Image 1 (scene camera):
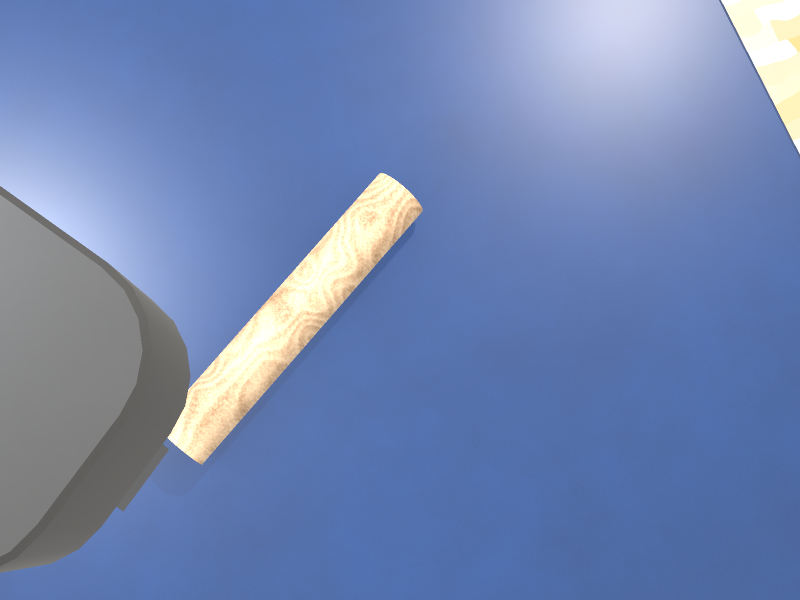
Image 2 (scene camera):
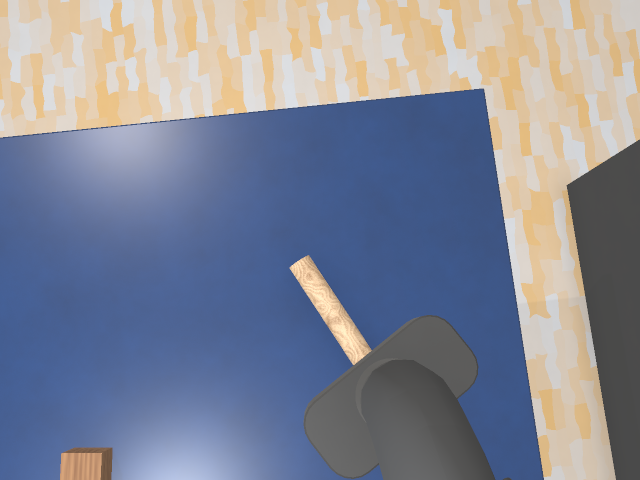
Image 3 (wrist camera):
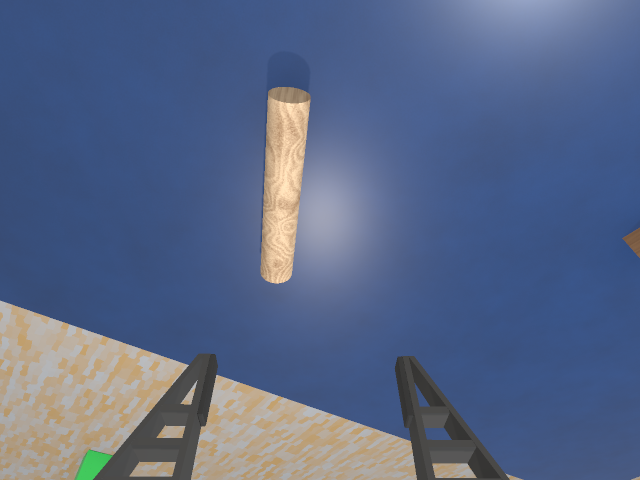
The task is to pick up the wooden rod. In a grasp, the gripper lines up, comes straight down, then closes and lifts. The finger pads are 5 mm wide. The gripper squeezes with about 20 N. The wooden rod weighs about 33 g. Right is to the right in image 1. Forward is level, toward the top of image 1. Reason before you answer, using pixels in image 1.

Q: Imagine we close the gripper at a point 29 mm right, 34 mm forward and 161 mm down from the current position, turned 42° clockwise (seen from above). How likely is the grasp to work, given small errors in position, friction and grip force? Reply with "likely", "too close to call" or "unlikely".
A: Open fingertips: (230, 268) and (253, 380)
Their height above the table: 14 mm
Way in: a finger hits the wooden rod at (245, 380).
Answer: unlikely
